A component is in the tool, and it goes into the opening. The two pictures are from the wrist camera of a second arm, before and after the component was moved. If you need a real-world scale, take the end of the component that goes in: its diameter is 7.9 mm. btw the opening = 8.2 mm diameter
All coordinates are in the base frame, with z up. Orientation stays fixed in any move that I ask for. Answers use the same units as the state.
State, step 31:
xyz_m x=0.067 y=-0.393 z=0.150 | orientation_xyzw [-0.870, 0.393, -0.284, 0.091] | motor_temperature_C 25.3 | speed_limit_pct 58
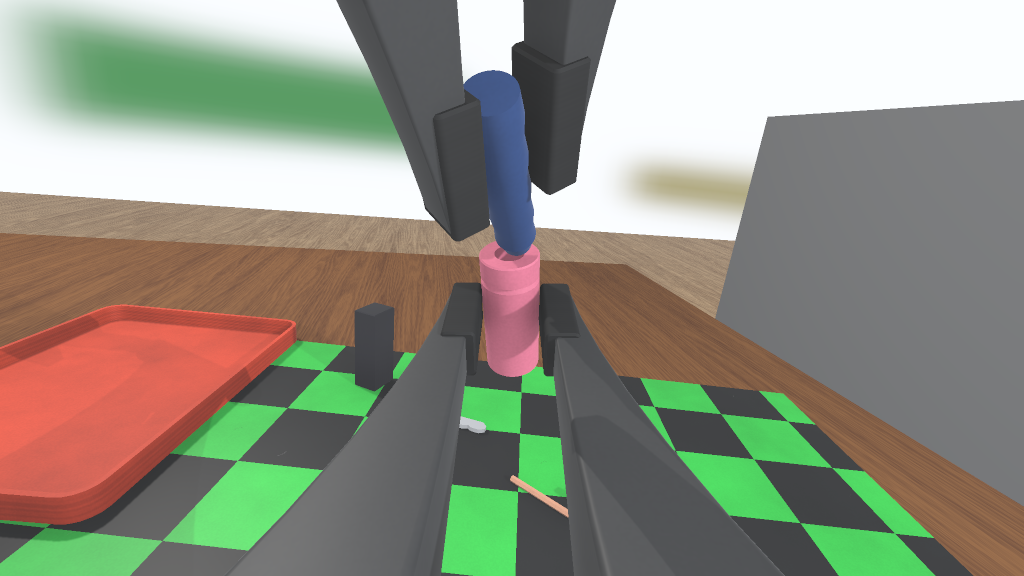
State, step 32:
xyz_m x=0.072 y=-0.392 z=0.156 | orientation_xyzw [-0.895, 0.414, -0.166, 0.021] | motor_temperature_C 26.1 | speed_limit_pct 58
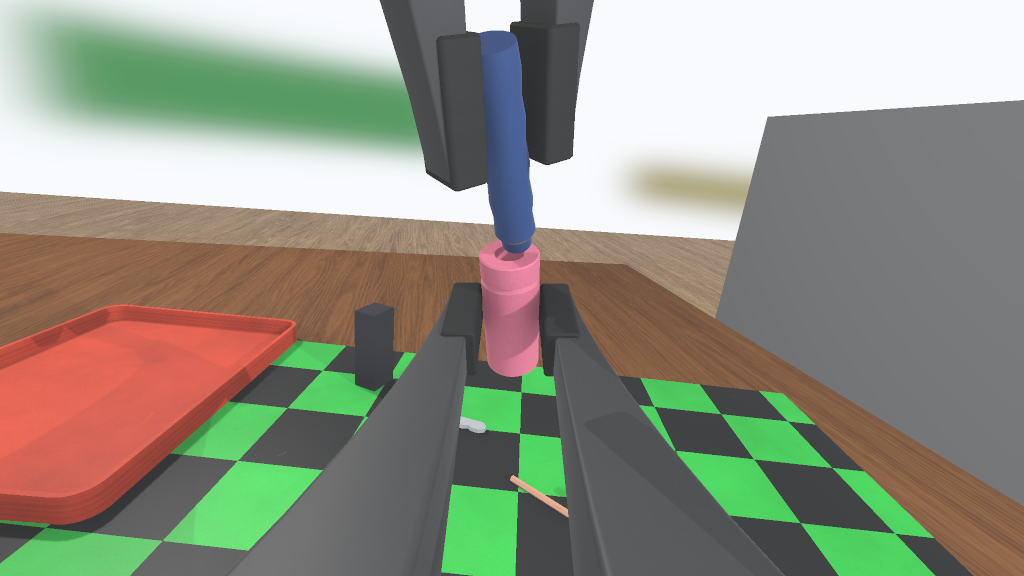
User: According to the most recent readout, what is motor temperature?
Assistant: 26.1 C
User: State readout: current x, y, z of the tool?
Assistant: x=0.072 y=-0.392 z=0.156
